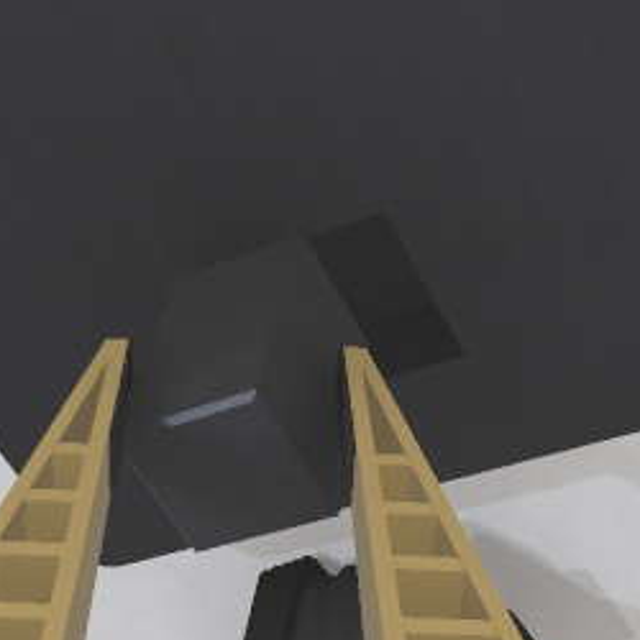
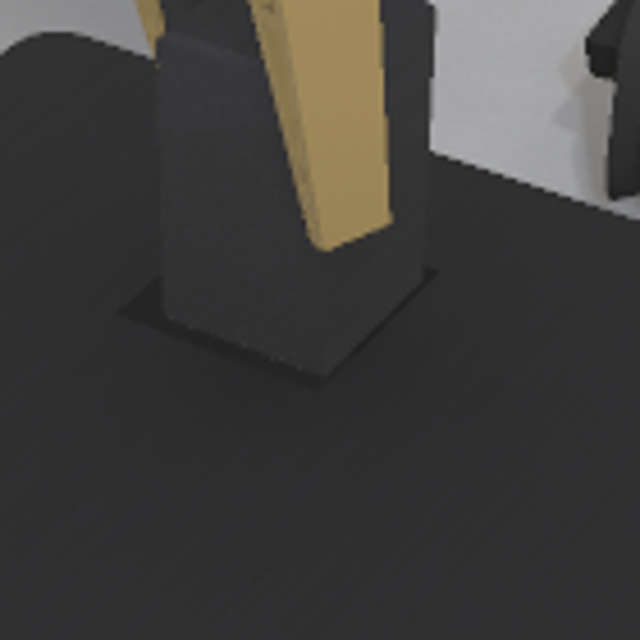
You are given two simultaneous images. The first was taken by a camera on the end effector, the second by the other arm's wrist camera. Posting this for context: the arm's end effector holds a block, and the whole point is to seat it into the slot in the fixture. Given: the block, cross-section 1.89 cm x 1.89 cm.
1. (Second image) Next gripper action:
Shift the block 9.0 mm away from the viewer. Then slide it straight in.
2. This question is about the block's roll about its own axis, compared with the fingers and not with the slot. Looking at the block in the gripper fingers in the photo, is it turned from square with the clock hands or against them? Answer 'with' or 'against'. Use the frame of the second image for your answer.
against
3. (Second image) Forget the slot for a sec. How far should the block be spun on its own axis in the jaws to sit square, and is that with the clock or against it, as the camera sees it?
31 degrees with the clock
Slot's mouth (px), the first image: (342, 312)
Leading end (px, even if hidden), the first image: (274, 308)
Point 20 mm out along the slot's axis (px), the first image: (321, 407)
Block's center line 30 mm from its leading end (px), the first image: (228, 463)
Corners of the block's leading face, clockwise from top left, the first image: (188, 278), (301, 236), (362, 338), (250, 374)
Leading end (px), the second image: (293, 304)
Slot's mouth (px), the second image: (279, 292)
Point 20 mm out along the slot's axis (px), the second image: (280, 127)
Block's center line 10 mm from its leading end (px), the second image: (294, 221)
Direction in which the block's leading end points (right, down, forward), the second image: [0.01, 0.74, 0.67]
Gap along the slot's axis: 4.9 mm
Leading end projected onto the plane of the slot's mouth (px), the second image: (293, 343)
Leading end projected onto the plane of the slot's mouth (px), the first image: (280, 287)
